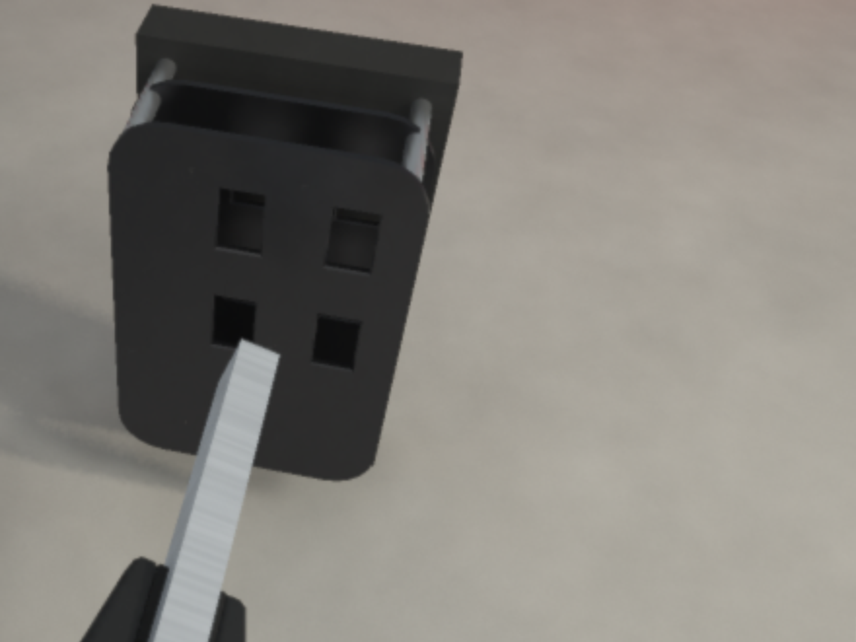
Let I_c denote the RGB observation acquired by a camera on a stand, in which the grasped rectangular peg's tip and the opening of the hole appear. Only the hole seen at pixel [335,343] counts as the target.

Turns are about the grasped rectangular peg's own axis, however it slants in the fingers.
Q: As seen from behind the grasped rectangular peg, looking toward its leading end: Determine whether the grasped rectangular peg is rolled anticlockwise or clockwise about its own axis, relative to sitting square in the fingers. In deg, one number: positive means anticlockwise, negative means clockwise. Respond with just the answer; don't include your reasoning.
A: 6
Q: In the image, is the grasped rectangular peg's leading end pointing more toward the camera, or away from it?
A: away
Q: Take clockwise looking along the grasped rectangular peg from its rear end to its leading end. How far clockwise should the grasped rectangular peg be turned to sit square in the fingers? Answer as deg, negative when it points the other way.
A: 6
